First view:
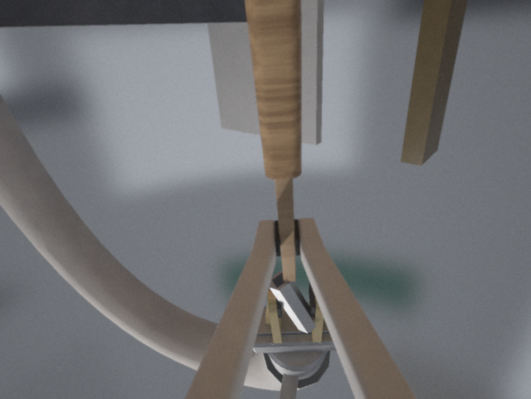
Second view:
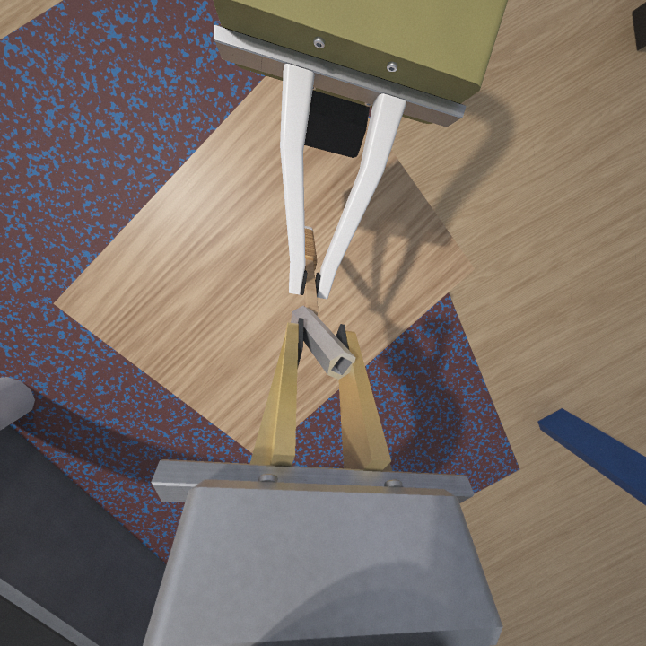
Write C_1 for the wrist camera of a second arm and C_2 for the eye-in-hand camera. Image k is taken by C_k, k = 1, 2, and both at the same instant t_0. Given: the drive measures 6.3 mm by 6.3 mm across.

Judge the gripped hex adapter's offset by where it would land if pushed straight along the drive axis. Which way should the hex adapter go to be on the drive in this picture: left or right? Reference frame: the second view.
right
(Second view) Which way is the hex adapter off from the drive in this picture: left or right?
left
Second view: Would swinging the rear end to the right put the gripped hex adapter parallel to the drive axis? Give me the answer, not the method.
no
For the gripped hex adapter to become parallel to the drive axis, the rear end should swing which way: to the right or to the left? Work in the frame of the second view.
left
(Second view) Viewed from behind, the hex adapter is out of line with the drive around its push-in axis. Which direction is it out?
Clockwise
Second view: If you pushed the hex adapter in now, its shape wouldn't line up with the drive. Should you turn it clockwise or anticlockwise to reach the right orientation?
Turn it anticlockwise.
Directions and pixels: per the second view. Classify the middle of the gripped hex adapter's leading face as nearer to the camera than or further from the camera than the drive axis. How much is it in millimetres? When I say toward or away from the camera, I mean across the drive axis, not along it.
1.3 mm nearer
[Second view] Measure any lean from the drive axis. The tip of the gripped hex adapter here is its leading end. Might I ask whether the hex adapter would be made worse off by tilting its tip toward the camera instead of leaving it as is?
No
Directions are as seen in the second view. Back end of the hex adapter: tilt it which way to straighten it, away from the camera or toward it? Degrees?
Away from the camera, 4°
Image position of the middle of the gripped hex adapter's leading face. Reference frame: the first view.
(279, 280)
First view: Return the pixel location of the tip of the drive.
(289, 275)
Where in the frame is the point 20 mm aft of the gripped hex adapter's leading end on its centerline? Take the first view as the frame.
(292, 301)
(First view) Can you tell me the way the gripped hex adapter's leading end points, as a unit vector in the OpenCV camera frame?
[-0.41, -0.73, -0.55]
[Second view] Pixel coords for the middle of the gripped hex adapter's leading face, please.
(301, 316)
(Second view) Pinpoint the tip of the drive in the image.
(311, 314)
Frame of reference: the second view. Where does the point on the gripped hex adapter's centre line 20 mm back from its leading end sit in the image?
(316, 335)
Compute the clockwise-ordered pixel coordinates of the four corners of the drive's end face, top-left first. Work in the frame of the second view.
(306, 308), (318, 310), (316, 320), (304, 318)
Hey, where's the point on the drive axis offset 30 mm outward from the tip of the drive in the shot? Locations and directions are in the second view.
(313, 350)
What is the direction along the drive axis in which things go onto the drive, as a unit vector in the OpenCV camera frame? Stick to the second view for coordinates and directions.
[-0.07, -0.55, 0.83]
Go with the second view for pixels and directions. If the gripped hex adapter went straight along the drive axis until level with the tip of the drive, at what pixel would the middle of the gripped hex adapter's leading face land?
(301, 312)
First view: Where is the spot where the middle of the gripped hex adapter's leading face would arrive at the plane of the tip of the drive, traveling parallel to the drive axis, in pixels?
(279, 276)
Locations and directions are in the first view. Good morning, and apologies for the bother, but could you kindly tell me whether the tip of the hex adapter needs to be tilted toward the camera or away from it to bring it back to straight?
Toward
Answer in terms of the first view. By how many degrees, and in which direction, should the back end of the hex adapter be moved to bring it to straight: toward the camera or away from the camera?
9°, away from the camera
